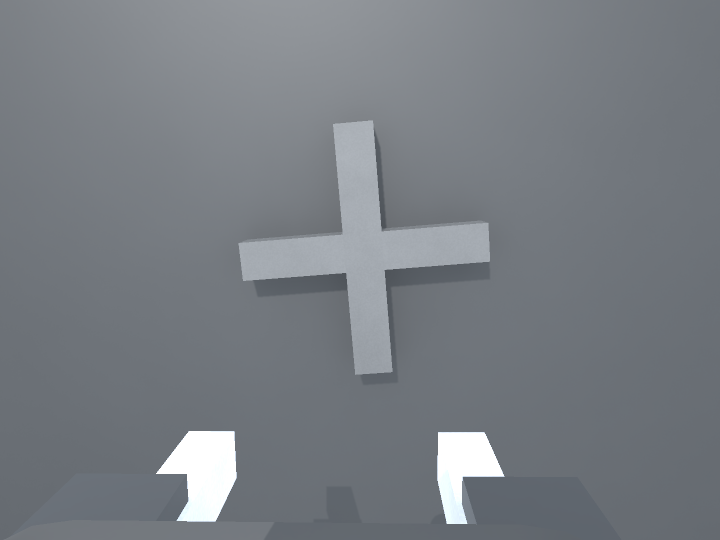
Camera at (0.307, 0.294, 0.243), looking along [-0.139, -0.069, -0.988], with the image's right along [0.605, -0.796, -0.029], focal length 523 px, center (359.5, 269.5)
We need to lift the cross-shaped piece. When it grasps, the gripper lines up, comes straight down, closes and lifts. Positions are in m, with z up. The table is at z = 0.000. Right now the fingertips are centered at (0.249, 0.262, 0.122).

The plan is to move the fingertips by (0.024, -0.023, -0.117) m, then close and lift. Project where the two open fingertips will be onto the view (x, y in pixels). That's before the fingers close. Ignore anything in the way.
(371, 319) and (479, 319)

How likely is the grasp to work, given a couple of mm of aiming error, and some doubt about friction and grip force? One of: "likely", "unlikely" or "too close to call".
unlikely

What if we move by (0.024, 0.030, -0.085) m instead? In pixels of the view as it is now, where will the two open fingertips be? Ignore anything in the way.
(263, 260) and (389, 259)
